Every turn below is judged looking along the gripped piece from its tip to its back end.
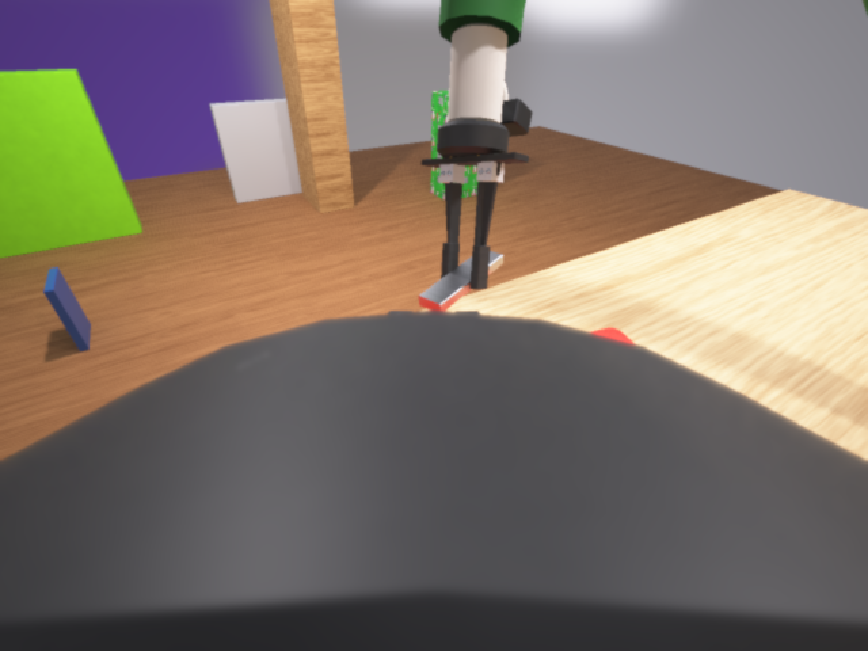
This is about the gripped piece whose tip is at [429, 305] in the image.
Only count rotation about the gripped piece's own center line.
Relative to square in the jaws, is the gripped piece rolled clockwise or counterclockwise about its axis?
Clockwise
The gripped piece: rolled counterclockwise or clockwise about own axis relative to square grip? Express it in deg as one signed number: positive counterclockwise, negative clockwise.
-12.6
